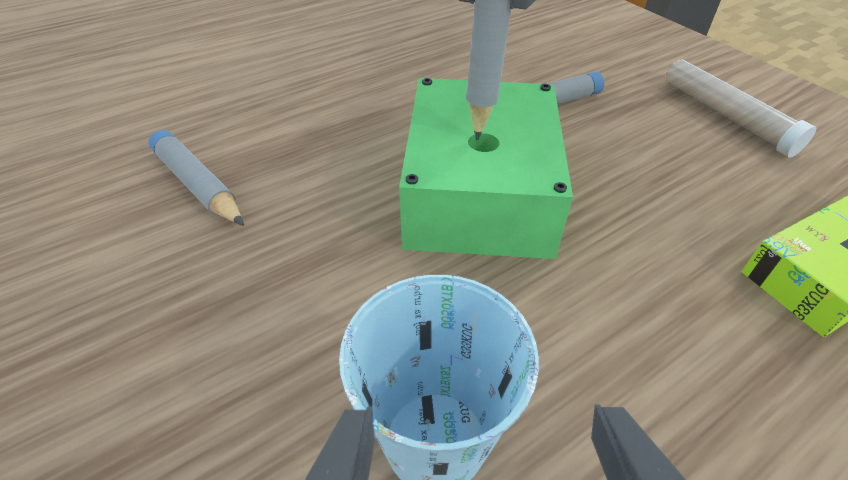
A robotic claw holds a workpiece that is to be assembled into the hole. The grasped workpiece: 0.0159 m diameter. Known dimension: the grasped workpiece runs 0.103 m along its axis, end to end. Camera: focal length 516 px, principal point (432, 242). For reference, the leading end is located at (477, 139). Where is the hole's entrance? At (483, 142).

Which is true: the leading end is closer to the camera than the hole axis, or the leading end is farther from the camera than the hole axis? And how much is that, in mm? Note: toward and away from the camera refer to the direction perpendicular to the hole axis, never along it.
Farther, 1.4 mm

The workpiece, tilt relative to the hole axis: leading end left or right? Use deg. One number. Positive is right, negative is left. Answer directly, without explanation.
-1.4

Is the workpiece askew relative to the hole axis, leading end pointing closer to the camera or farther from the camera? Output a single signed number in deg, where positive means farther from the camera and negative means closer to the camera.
-2.3

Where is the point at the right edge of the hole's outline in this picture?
(499, 143)

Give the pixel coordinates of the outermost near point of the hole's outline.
(482, 151)

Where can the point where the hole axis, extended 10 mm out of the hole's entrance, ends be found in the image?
(485, 126)

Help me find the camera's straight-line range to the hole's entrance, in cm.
27.6 cm

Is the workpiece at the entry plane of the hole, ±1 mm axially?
Yes

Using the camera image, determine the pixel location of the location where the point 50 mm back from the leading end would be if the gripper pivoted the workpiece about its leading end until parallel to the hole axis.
(485, 47)

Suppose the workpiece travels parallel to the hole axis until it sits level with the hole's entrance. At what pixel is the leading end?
(477, 140)
